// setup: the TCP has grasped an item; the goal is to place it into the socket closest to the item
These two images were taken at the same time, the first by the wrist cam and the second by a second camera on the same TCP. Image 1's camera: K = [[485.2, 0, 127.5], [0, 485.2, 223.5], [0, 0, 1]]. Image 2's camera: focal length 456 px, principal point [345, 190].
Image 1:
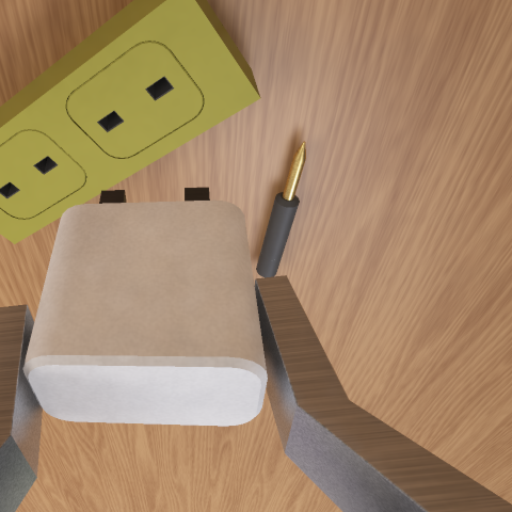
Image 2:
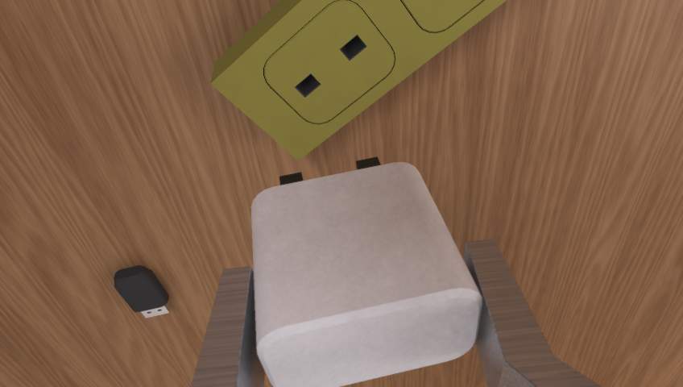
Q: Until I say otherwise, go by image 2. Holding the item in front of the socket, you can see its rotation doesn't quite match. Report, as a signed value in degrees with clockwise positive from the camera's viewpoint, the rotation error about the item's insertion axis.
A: +32 degrees
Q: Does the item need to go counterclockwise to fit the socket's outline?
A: Yes
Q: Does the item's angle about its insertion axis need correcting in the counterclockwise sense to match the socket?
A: Yes.
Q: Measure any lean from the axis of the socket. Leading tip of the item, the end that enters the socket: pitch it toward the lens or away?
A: Away
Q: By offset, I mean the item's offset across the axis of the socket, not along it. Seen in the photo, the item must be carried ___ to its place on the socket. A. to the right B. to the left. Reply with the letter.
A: A
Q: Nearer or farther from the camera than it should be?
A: farther
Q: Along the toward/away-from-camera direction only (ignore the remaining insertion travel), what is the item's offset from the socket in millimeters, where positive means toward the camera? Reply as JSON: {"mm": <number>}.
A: {"mm": -6.1}
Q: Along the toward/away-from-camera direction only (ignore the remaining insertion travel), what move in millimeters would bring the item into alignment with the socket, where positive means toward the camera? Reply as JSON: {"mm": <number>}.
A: {"mm": 6.1}
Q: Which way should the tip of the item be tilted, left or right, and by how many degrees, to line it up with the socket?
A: Right, 3 degrees
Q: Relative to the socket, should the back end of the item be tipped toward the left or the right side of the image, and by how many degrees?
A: Toward the left side, 3 degrees
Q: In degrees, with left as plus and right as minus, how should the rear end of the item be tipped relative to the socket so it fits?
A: +3°
